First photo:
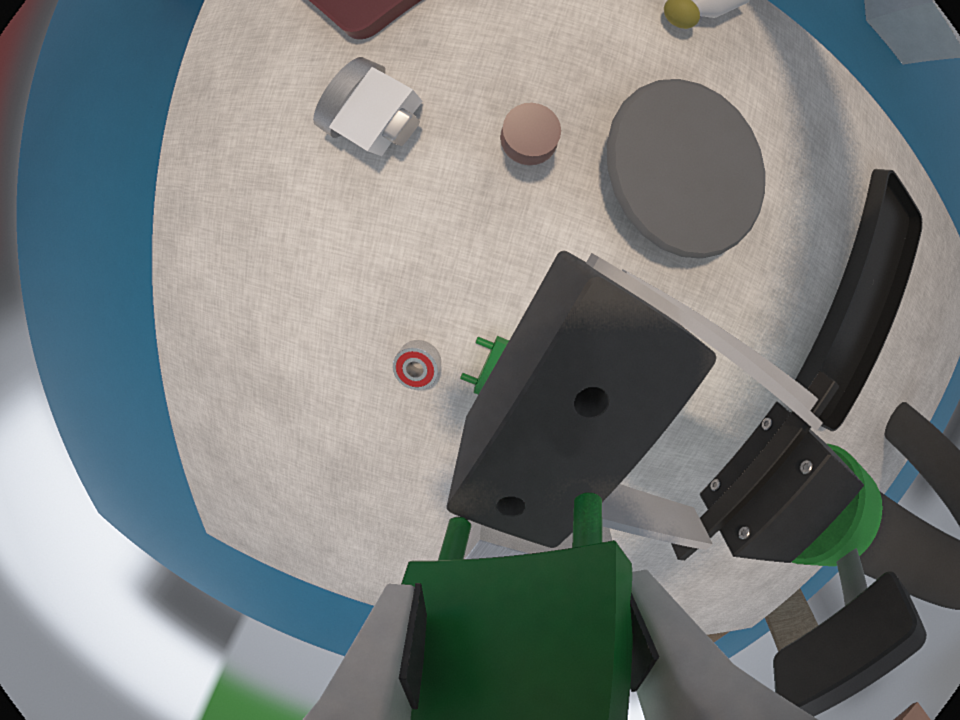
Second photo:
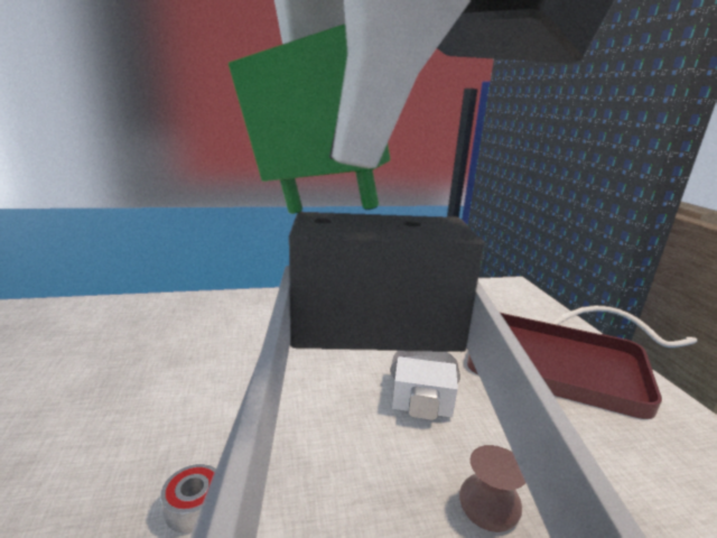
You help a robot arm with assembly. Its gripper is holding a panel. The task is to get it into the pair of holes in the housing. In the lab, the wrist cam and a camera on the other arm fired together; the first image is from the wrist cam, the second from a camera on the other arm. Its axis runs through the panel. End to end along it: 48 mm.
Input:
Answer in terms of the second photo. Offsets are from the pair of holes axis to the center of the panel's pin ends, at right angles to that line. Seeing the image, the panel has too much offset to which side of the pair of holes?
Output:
The left
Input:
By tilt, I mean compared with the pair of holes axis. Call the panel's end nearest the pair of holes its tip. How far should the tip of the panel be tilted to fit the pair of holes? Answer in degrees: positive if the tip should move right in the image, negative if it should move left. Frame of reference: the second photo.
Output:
-14°
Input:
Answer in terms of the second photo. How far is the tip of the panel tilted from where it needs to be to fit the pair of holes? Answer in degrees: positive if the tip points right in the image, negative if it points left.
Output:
+14°
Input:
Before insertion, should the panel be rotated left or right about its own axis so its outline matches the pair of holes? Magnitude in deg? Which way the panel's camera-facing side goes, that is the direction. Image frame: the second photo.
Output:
Right, 32 degrees
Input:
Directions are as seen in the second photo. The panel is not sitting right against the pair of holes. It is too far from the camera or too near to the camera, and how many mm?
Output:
Too near to the camera, by 1 mm.
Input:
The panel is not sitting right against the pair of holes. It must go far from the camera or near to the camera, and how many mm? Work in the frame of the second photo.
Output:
Far from the camera, by 1 mm.
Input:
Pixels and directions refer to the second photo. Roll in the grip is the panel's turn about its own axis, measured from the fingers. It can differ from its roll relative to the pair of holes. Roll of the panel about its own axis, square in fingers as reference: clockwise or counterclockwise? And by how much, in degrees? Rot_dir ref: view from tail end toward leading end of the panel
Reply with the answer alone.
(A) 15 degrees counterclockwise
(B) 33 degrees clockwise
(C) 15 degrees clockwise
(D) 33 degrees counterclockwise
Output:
D
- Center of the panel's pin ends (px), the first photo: (518, 512)
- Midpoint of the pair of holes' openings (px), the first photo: (547, 461)
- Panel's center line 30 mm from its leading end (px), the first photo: (493, 659)
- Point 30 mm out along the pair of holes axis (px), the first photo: (560, 601)
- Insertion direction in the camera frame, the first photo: [0.08, -0.40, 0.91]
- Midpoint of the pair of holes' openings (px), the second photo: (367, 222)
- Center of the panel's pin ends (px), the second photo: (331, 210)
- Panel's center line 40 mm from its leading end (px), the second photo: (300, 73)
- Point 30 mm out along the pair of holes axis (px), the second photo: (373, 124)
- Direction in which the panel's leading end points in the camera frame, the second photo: [0.20, 0.90, 0.39]
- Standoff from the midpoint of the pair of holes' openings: 0.4 cm
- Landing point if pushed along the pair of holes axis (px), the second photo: (331, 221)
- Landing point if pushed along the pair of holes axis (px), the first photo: (518, 499)
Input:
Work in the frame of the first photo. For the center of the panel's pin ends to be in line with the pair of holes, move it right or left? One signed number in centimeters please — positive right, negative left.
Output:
+0.6
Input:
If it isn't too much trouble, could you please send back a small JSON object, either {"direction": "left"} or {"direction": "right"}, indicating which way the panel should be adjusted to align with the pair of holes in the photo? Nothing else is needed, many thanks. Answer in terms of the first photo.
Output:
{"direction": "right"}
